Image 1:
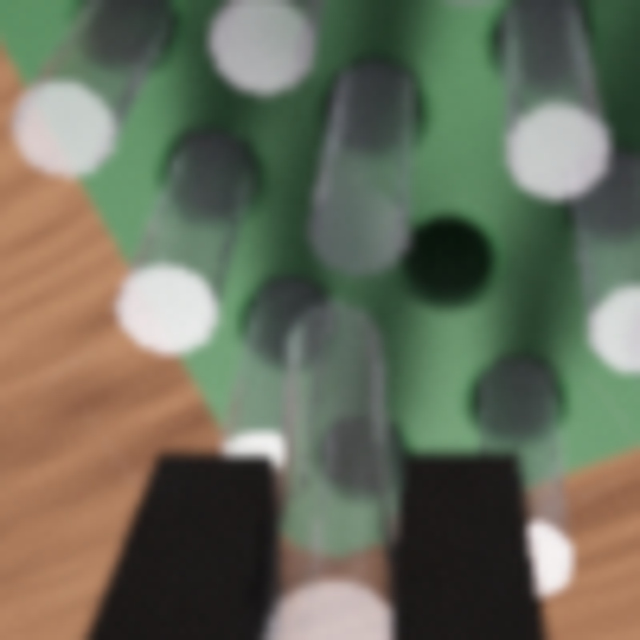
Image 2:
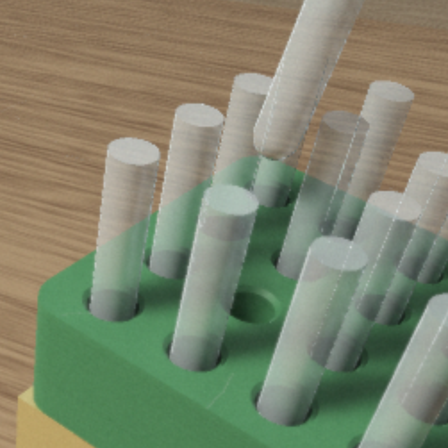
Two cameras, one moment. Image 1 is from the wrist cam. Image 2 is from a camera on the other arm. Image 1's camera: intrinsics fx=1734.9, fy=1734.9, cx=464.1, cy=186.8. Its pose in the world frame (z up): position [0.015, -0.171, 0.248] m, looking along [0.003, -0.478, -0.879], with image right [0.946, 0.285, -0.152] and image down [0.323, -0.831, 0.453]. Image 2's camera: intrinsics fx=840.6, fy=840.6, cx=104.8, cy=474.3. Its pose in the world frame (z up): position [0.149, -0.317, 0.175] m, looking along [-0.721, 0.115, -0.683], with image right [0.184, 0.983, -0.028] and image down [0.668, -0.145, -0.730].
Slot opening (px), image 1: [448, 260]
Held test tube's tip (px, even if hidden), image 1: [335, 334]
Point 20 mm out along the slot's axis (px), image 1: [446, 351]
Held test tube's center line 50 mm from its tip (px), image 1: [333, 607]
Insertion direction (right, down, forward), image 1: [0.00, -0.40, 0.92]
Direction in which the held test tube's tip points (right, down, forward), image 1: [-0.07, -0.28, 0.96]
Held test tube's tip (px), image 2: [268, 156]
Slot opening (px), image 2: [250, 303]
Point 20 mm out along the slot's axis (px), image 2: [277, 211]
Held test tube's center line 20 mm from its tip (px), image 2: [316, 43]
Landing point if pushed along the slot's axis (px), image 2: [238, 268]
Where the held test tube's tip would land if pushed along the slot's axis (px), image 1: [350, 226]
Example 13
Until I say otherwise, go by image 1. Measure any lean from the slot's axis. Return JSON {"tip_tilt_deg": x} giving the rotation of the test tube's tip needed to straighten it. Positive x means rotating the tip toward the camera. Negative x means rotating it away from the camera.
{"tip_tilt_deg": 8}
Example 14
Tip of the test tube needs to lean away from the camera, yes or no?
No
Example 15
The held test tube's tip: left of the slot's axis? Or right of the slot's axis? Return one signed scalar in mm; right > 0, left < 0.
-10.7
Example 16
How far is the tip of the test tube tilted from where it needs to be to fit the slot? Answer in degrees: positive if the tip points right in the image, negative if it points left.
-3°
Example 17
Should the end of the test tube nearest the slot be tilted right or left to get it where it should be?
right
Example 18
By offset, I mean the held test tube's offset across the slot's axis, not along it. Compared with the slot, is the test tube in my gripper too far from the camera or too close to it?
It's too close to the camera.
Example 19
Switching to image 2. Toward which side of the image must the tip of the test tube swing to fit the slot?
Right
